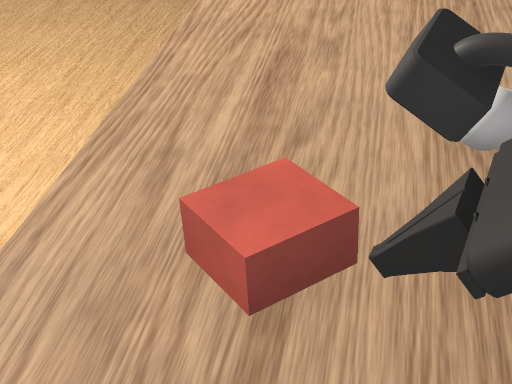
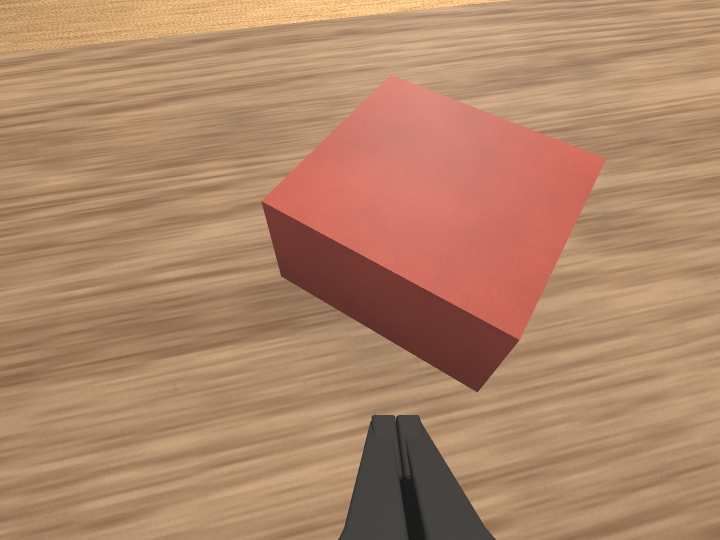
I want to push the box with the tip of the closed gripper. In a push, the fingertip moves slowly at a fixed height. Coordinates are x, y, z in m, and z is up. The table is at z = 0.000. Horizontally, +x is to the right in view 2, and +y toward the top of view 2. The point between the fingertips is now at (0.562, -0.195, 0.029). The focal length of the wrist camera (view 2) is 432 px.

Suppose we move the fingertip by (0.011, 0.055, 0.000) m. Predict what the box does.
It slides along with almost no turn.

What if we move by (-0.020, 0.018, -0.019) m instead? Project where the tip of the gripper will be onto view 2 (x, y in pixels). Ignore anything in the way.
(320, 392)

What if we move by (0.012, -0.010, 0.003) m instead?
(451, 485)
